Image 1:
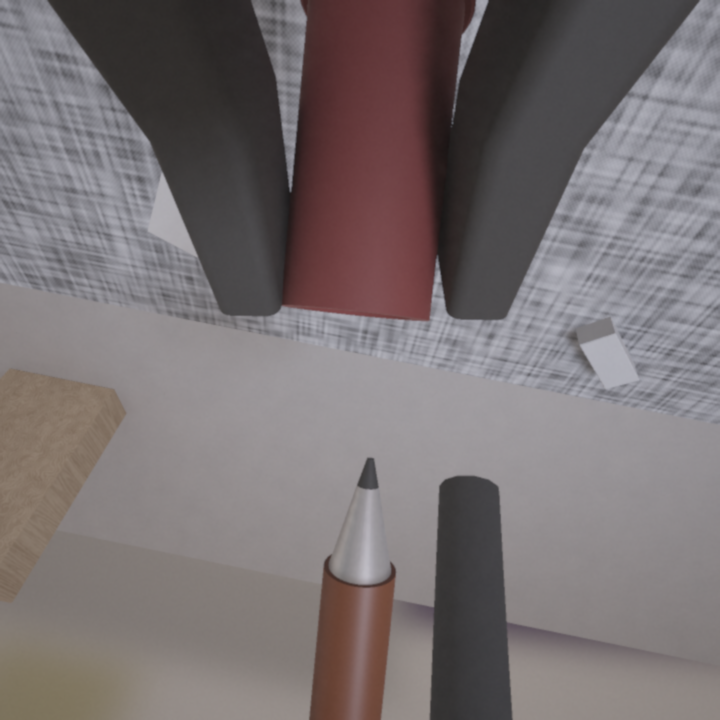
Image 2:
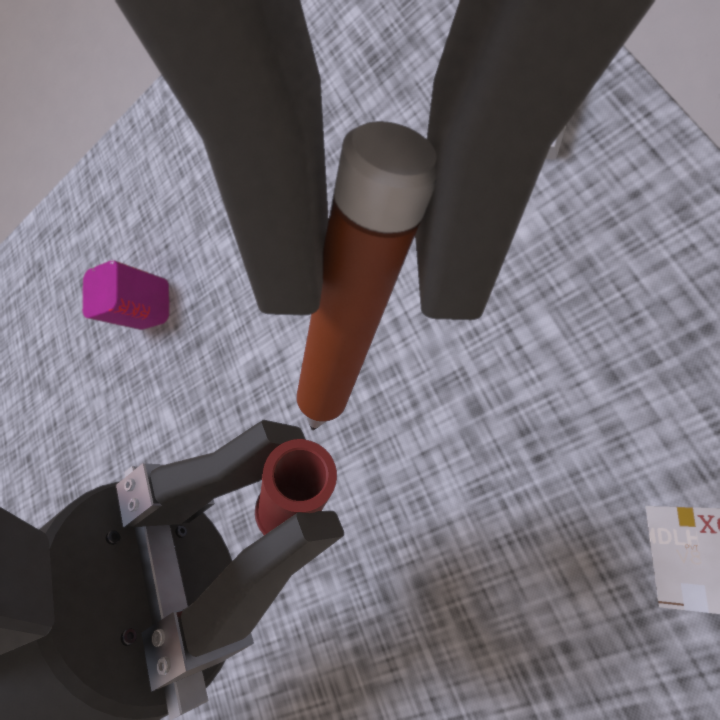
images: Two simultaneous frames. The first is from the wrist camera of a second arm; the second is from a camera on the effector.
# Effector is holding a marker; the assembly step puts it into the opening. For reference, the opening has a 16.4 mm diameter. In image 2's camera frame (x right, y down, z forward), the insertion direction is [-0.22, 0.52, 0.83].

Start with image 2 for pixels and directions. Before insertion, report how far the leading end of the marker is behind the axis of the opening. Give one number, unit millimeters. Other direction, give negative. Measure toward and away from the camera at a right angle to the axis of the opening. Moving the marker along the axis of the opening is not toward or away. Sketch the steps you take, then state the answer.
Image 2: leading end at [313, 428], opening at [300, 474]
Image 1: leading end at [370, 458], opening at [355, 313]
Let g be the gap along the axis, d the offset away from image 2's camera, and s the offset to the right in image 2
s ≈ -0.9 mm
In image 2 it looks 12.6 mm out along the axis: 0.31 g + 0.95 d + 0.01 s = 12.6
In image 1 it looks 23.7 mm out along the axis: 1.0 g + 0.02 d + 0.03 s = 23.7
Solving: g = 23.6 mm, d = 5.6 mm
=> 5.6
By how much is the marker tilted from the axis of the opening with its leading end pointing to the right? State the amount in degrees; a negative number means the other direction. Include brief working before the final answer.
Leading end at [313, 428]
50 mm back along its center line: [344, 321]
If it were straight, that would be at [348, 322]
The difference has a component of 4.3 px to the left
At about 5.44 px/mm, that's 4.3 / 5.44 = 0.8 mm
Its back end leans asin(0.8 / 50) = 1° that way, so its leading end points to the right
=> 1
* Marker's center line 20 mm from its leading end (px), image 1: [359, 574]
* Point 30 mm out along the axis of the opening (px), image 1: [336, 499]
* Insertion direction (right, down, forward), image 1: [0.10, -0.99, -0.07]
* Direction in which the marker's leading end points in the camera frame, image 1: [0.10, -0.99, -0.05]
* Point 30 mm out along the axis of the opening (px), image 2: [313, 438]
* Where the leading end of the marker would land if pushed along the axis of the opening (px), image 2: [303, 456]
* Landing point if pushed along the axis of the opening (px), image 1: [385, 317]
